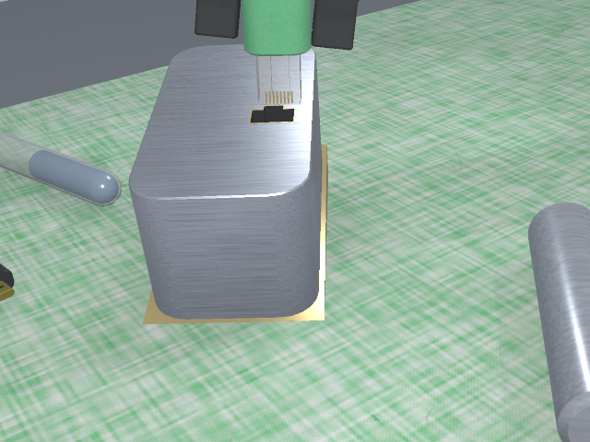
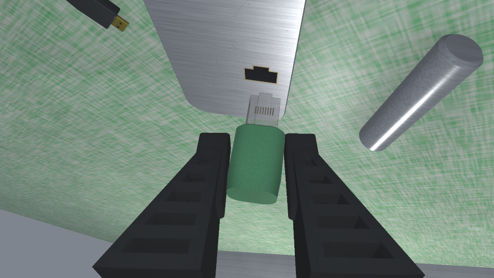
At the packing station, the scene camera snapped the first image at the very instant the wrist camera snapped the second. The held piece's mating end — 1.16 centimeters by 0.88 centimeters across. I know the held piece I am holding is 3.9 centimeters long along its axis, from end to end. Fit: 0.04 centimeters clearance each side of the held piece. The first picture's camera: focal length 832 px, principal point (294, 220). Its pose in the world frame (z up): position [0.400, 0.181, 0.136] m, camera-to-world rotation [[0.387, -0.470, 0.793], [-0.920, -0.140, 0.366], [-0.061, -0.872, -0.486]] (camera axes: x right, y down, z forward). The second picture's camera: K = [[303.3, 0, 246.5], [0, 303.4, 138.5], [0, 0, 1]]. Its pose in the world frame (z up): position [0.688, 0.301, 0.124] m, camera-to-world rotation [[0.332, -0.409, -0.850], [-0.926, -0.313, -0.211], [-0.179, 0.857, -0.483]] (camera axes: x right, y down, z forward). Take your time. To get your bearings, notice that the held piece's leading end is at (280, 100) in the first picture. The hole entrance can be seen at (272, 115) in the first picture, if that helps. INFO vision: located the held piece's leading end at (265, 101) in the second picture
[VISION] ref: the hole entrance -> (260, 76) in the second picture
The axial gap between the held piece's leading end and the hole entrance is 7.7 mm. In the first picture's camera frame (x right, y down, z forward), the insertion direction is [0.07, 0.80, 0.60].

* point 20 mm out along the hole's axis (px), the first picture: (266, 51)
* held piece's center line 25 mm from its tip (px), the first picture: (276, 10)
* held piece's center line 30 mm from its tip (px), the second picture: (255, 172)
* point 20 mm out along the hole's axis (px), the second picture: (251, 122)
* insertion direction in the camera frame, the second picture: [0.18, -0.92, 0.36]
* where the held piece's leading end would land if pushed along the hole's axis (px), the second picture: (268, 84)
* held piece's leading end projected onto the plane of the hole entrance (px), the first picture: (282, 124)

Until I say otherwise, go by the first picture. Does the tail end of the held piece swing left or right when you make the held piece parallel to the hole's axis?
left

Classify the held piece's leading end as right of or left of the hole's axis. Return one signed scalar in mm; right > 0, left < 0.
3

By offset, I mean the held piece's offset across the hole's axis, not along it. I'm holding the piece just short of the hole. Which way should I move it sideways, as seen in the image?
Left.

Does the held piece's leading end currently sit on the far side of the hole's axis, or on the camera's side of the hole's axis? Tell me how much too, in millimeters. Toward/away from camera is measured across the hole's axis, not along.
camera's side, 6 mm

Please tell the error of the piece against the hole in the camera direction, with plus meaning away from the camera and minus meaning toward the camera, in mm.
-6 mm

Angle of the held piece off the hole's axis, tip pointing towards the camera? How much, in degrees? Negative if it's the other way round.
7

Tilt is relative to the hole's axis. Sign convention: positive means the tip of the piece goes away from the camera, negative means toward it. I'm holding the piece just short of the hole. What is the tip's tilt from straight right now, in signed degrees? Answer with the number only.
-7

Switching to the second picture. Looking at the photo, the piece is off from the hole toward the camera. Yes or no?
No
